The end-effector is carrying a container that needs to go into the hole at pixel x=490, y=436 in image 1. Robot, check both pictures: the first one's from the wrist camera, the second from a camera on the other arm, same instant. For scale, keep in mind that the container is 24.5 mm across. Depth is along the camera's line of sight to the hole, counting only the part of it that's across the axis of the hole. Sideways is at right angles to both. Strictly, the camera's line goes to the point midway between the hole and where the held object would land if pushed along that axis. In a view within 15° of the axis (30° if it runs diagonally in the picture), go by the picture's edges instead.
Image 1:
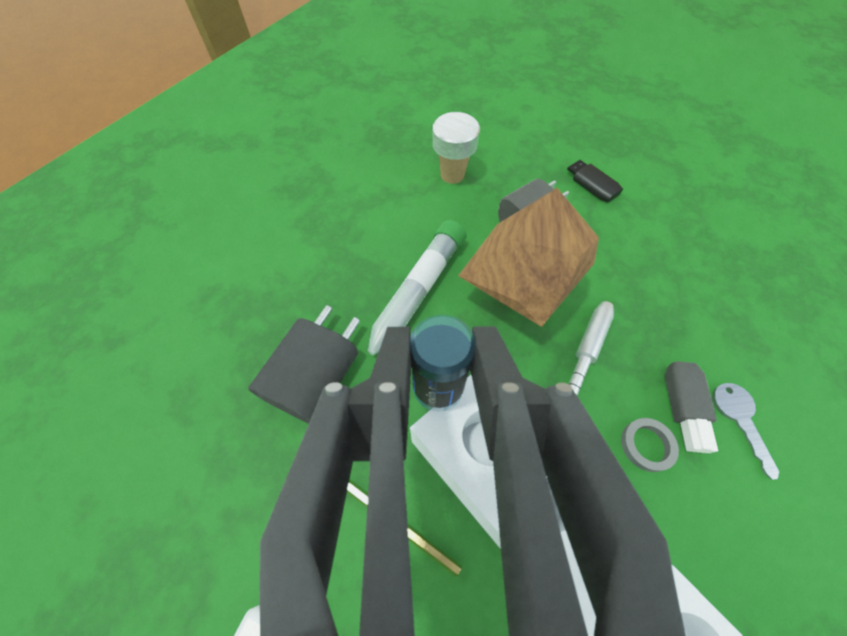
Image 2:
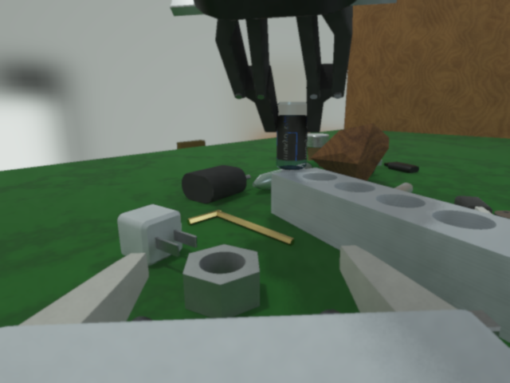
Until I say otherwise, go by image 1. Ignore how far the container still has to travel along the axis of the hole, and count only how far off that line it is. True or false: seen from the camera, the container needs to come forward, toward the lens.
True
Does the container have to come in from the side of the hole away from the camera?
Yes
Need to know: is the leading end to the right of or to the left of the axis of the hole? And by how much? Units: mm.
30 mm left
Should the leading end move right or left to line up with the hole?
Right
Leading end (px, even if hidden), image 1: [438, 387]
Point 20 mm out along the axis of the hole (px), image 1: [497, 426]
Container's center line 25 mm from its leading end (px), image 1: [440, 368]
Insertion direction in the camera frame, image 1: [0.00, 0.48, 0.88]
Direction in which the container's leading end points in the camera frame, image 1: [0.00, 0.48, 0.88]
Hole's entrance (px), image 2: [319, 176]
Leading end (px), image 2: [291, 167]
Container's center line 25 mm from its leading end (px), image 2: [291, 136]
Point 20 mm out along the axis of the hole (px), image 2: [321, 149]
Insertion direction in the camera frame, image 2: [0.00, 0.96, 0.27]
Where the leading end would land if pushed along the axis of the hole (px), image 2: [291, 169]
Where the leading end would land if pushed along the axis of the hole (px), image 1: [438, 388]
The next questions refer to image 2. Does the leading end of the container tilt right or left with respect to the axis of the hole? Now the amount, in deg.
0°
